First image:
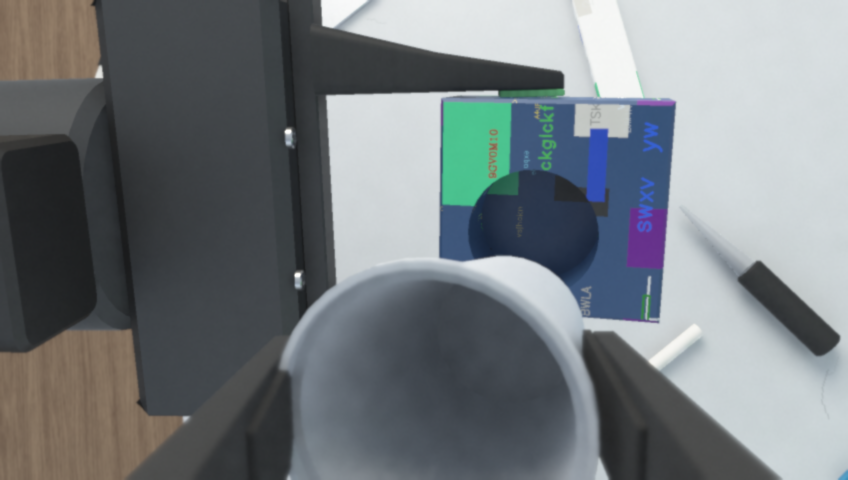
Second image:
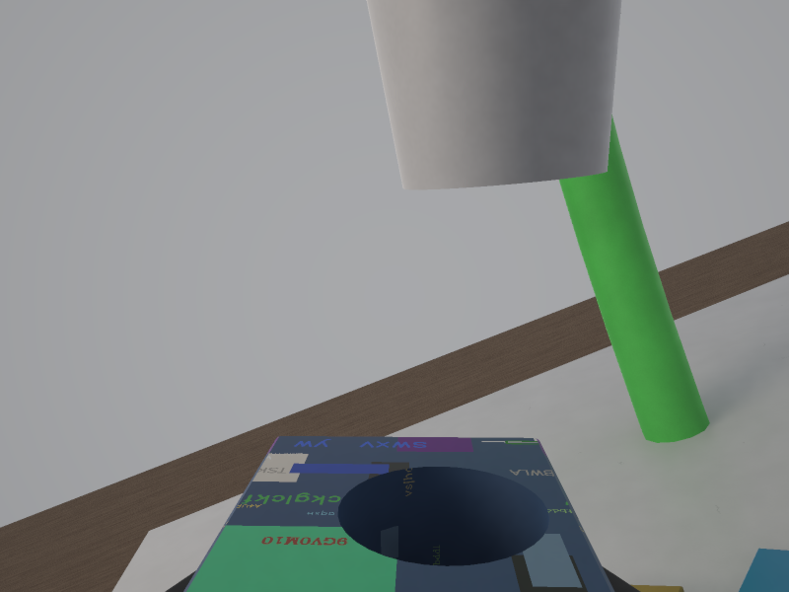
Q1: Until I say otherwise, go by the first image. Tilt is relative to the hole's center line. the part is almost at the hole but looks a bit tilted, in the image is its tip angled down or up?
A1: its tip is angled down.
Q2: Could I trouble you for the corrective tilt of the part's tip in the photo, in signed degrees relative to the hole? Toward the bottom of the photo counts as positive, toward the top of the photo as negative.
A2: -5°
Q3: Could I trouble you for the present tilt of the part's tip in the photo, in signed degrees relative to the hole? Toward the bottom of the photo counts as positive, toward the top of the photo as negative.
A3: +5°
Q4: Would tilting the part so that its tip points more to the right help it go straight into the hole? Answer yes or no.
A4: no
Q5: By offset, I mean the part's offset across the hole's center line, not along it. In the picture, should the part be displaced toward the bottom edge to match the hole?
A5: No
